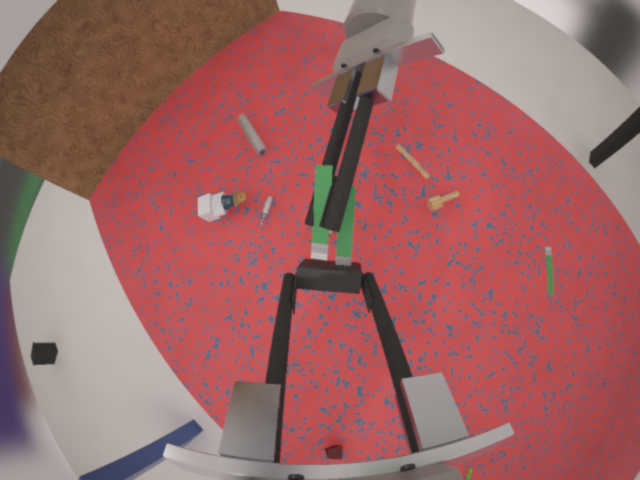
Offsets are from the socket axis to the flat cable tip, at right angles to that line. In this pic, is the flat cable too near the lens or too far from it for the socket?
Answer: Too near
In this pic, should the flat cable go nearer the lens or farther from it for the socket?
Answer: Farther
